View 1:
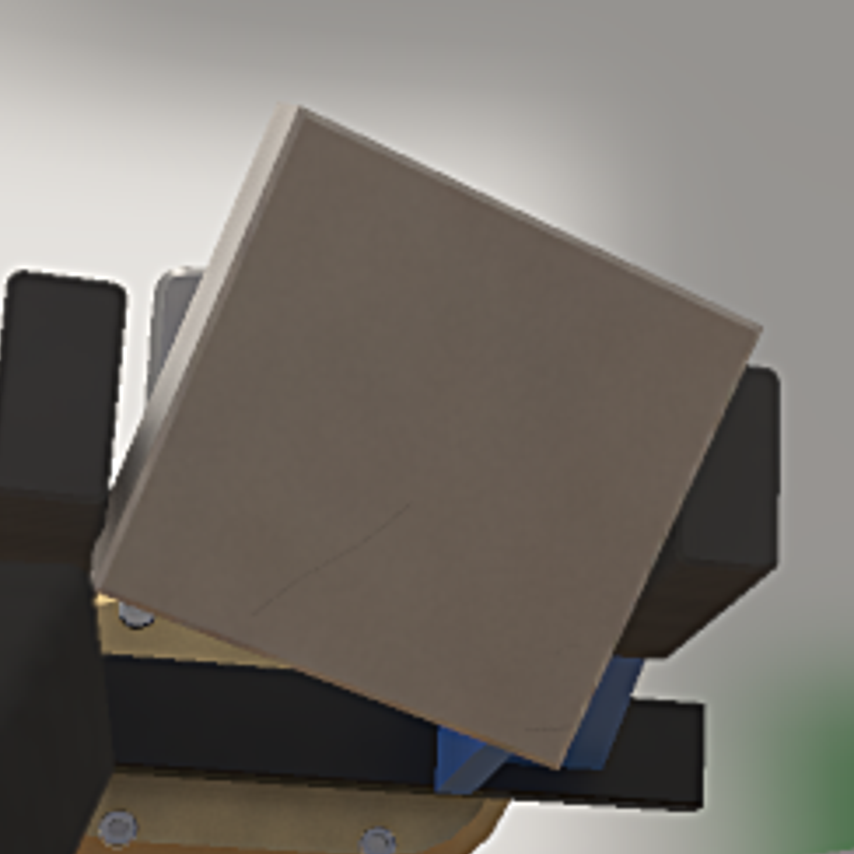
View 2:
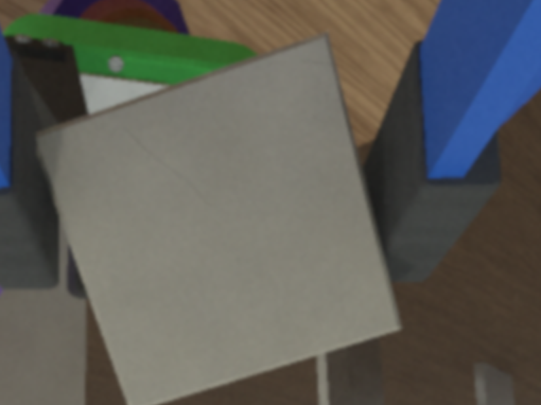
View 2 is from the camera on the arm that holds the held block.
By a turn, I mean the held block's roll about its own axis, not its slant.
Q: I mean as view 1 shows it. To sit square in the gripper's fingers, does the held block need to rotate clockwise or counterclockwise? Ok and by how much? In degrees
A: 17 degrees counterclockwise
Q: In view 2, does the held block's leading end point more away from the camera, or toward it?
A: Away
